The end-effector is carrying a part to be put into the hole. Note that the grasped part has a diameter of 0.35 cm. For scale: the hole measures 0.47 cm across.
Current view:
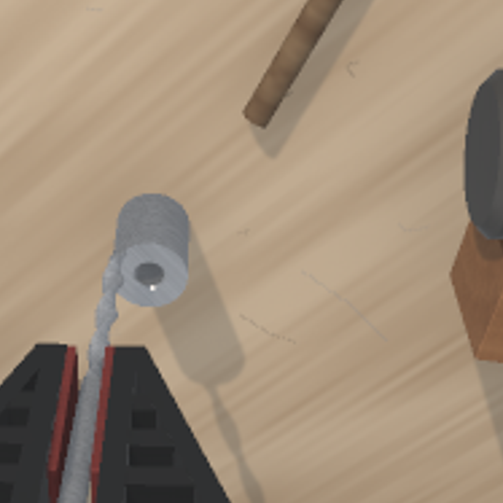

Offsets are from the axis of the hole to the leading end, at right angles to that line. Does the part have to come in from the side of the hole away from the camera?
No

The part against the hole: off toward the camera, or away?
toward the camera

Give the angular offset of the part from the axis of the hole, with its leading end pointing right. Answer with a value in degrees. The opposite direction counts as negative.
2
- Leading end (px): (117, 256)
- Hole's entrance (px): (149, 276)
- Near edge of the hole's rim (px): (150, 264)
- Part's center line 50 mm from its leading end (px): (75, 483)
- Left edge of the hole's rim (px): (135, 274)
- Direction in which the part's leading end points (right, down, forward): [0.02, -0.61, 0.79]
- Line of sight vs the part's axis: 34°
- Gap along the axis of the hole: 5 mm
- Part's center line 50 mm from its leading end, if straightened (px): (90, 481)
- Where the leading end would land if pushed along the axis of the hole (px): (119, 239)
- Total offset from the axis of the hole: 8 mm
